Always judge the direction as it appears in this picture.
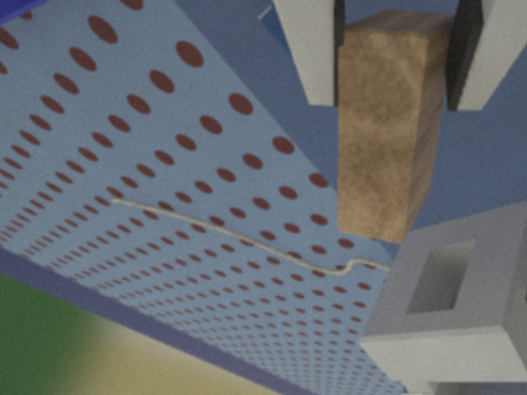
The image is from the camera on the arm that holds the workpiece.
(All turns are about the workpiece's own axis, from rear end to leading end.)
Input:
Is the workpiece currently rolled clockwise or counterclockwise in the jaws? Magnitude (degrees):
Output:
clockwise, 20.0°
